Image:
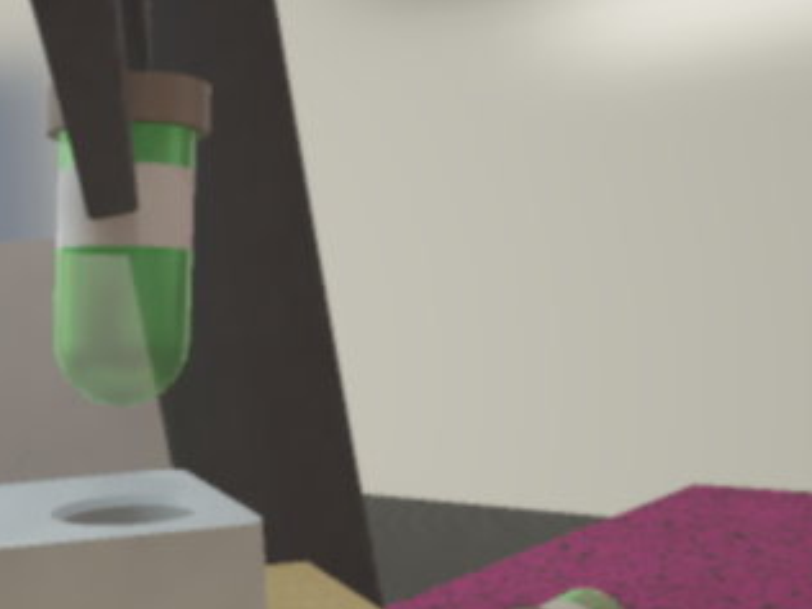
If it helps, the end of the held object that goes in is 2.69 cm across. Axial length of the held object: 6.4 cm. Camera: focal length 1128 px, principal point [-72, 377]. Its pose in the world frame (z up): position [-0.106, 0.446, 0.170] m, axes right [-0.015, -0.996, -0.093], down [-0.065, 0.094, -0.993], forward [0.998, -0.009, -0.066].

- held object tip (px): [119, 404]
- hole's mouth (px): [127, 509]
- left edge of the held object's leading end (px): [105, 404]
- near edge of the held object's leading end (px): [119, 405]
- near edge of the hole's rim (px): [128, 523]
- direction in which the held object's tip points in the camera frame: [-0.02, 1.00, 0.04]
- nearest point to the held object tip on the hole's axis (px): [118, 401]
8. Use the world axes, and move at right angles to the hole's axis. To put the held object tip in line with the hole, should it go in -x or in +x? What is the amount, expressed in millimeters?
6.8 mm +x
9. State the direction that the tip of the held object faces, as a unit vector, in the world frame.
[-0.03, 0.12, -0.99]
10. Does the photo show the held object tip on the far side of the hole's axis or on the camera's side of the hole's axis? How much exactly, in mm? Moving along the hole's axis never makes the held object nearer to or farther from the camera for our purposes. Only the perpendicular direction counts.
Hard to tell from this view: somewhere between 16.0 mm to the camera's side and 4.0 mm to the camera's side. I'd look again from closer, or from another side.
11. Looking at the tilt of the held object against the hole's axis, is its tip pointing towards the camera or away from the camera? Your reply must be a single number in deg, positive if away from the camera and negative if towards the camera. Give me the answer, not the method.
-3
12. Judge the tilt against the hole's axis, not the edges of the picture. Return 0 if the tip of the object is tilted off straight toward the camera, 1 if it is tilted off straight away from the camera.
0
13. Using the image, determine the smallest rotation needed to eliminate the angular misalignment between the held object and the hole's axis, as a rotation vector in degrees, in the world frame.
[-7, -1, 0]
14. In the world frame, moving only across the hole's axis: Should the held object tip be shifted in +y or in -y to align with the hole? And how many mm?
1.1 mm -y
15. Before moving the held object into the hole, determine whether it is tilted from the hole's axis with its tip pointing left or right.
left
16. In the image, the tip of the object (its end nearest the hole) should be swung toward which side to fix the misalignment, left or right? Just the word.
right
